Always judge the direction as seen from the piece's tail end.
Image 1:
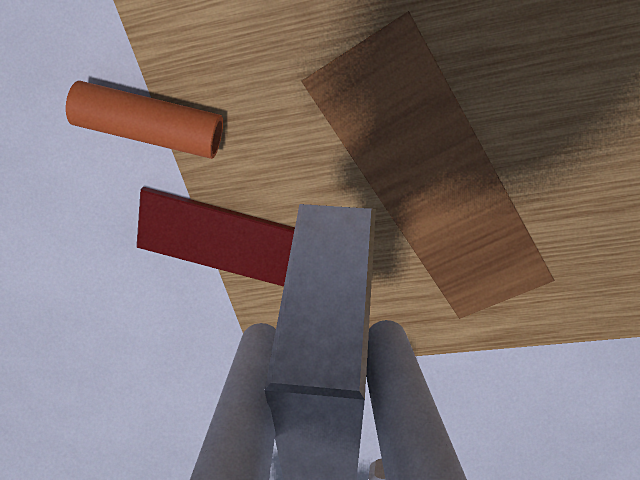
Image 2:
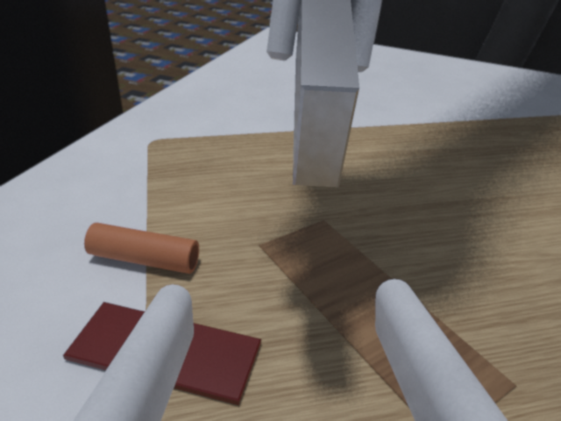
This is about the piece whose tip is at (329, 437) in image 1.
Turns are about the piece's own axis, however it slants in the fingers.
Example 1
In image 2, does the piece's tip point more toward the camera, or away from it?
Toward
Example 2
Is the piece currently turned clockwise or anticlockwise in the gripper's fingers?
Clockwise
